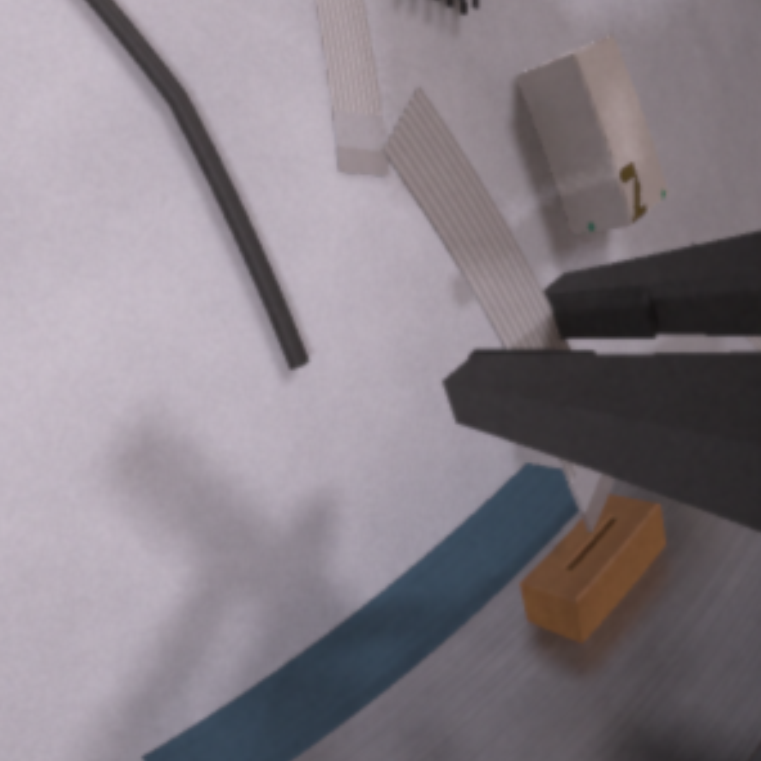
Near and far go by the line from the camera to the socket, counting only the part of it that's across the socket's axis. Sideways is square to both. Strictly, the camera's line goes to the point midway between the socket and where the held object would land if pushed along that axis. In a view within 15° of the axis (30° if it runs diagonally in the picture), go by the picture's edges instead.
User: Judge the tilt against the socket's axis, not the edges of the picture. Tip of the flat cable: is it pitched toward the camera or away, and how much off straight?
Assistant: Away, 16°
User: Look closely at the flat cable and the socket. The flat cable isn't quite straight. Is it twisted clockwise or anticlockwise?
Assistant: anticlockwise
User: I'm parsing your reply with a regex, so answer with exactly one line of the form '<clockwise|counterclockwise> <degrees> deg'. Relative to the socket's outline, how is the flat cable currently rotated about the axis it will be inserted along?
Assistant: counterclockwise 9 deg
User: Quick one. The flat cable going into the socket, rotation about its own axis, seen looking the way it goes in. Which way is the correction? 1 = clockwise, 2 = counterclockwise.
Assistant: 1
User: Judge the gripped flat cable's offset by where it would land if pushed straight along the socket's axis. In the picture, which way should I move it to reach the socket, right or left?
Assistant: left
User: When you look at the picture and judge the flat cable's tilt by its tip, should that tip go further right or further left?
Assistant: The tip should go further left.
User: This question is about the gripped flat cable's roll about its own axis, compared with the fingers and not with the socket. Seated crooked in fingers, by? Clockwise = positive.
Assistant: -9°
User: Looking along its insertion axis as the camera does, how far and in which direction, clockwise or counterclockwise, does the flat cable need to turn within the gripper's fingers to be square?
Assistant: It needs to turn 9° clockwise in the fingers.
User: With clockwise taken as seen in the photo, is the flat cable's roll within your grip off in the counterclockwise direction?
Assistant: Yes
